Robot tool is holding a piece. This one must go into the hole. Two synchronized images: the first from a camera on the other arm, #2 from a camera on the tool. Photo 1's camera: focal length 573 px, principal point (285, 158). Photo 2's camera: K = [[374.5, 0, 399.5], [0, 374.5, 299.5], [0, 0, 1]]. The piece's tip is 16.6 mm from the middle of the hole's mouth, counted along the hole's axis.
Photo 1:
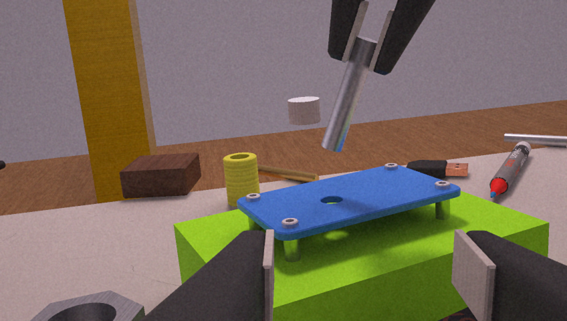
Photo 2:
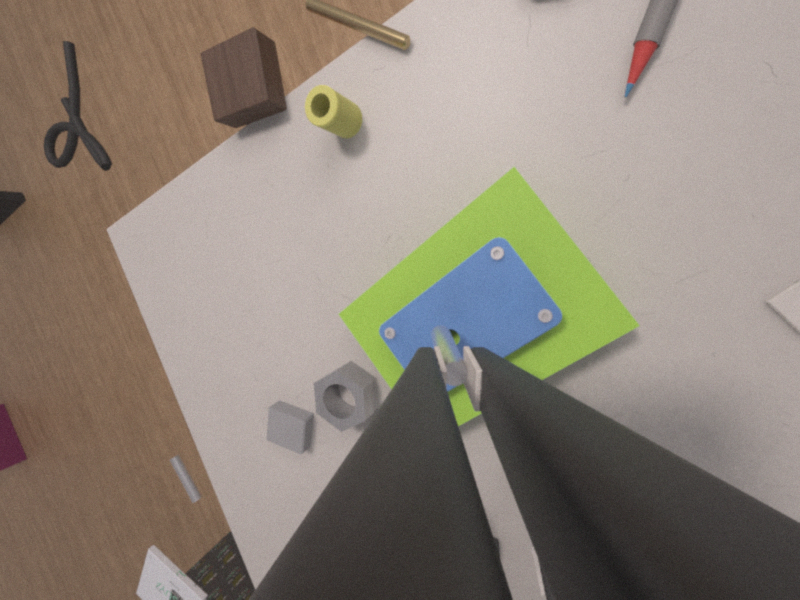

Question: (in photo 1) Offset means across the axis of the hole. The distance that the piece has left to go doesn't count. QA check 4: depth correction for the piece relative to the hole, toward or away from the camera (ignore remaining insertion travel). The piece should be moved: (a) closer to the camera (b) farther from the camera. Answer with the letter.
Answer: a

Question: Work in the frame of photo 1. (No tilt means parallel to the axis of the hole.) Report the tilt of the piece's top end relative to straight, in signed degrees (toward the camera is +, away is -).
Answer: +5°

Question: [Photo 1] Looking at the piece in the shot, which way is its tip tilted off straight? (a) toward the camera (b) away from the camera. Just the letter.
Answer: b

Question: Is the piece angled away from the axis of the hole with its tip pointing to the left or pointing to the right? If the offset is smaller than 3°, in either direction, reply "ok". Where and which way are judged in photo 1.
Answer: Left

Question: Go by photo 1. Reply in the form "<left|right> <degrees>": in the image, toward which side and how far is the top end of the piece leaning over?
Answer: right 21
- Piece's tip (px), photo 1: (331, 147)
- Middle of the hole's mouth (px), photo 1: (331, 199)
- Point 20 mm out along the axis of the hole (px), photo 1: (327, 142)
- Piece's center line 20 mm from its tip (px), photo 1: (349, 92)
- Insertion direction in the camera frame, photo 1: [0.08, 0.96, 0.26]
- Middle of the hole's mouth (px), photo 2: (451, 338)
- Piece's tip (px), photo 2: (440, 334)
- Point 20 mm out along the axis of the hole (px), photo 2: (438, 352)
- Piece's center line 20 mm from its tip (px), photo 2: (447, 352)
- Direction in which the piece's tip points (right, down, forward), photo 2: [0.00, -0.20, 0.98]
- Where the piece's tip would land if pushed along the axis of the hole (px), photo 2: (451, 324)
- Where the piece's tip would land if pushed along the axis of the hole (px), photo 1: (334, 193)

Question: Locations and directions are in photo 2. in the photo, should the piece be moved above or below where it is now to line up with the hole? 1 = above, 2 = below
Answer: 2
